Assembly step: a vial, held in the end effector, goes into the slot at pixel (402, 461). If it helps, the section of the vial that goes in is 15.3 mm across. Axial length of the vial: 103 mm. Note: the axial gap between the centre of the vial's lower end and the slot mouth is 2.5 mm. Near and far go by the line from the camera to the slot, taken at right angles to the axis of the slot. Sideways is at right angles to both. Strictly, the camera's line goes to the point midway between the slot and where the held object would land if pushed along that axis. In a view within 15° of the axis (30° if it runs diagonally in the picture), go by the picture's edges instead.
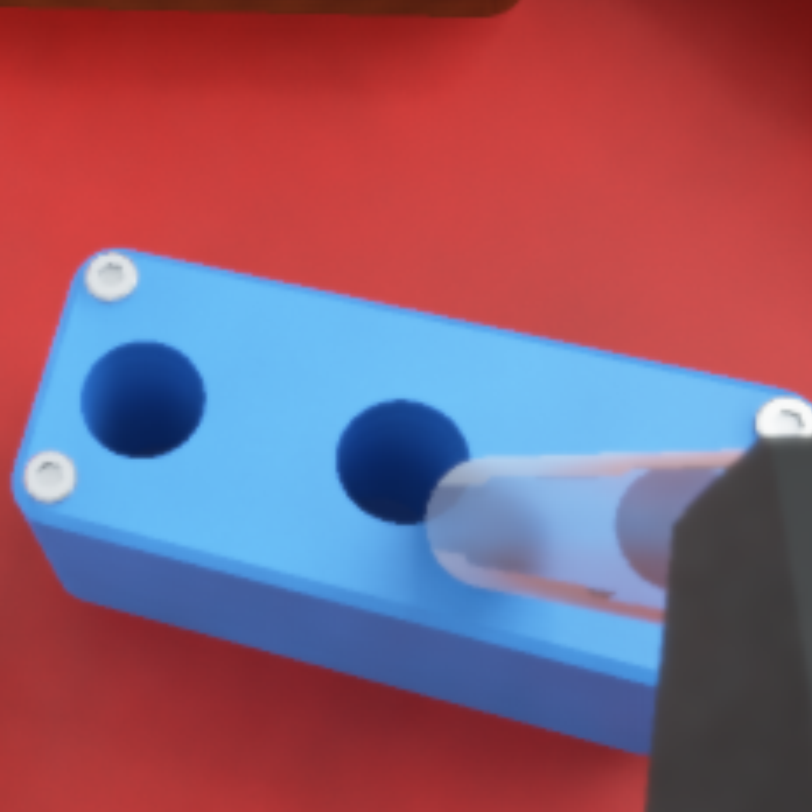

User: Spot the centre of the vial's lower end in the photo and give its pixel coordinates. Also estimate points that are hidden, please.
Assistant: (488, 522)
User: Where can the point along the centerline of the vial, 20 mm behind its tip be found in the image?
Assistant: (553, 528)
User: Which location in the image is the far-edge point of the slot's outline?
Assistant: (425, 403)
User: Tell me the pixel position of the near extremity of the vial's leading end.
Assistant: (463, 575)
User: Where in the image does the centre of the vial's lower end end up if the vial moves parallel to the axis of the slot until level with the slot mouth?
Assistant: (485, 527)
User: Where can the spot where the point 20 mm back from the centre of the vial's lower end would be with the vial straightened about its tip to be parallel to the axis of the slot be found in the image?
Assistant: (512, 475)
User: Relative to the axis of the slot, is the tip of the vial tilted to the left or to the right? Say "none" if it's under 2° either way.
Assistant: left
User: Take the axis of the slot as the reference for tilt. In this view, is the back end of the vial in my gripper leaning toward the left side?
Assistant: No
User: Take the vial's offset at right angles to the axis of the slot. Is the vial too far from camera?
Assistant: No
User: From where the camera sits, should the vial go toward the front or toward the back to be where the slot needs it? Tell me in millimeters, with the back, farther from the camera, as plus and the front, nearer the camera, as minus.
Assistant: +4.2 mm
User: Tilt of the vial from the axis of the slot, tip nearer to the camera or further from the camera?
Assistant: further
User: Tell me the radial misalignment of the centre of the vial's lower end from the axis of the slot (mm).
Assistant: 12.4
